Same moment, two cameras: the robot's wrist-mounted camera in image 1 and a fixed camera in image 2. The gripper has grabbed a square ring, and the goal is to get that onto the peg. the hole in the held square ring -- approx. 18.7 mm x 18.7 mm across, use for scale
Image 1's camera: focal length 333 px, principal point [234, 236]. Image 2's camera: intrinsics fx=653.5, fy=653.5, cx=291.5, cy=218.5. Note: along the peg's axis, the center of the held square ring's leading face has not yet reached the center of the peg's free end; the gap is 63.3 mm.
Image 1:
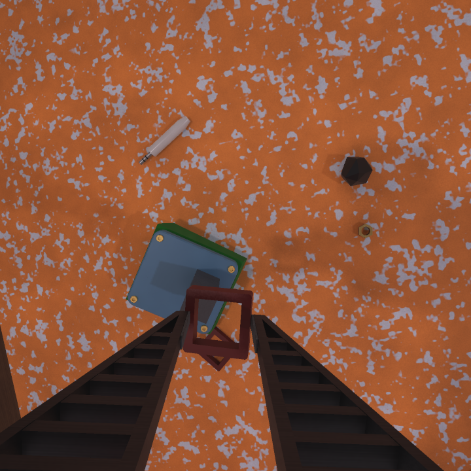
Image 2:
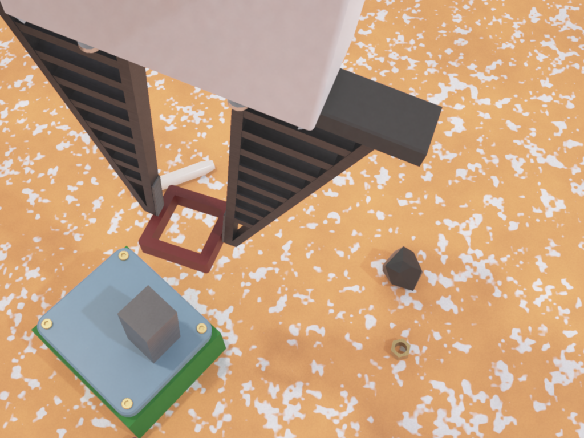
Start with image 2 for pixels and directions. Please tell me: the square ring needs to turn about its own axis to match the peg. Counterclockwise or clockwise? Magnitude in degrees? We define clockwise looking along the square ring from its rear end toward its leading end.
clockwise, 21°
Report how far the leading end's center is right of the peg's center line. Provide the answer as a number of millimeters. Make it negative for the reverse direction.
21.2
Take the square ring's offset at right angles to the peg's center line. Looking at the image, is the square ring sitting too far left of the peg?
No
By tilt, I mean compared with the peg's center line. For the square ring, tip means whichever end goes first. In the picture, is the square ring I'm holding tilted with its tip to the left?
No
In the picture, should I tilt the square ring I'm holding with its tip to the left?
Yes
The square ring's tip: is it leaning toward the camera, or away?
toward
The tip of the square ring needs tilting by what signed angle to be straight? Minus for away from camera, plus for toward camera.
-8°
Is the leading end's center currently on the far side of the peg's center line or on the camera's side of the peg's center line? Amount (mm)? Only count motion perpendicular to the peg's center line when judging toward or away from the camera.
far side, 7.4 mm
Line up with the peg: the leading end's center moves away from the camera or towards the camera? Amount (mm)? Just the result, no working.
towards, 7.4 mm
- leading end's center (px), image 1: [219, 318]
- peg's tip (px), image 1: [198, 305]
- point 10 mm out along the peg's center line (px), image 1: [196, 311]
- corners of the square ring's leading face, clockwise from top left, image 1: [190, 284], [253, 290], [249, 352], [187, 345]
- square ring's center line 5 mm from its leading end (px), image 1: [217, 322]
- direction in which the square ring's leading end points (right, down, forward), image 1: [0.14, -0.07, 0.99]
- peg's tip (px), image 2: [147, 312]
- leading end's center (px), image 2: [190, 232]
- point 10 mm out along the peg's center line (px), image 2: [145, 306]
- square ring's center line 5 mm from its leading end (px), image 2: [187, 225]
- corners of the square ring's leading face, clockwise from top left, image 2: [172, 193], [237, 214], [208, 274], [140, 252]
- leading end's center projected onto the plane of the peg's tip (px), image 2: [192, 288]
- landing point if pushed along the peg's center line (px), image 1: [222, 278]
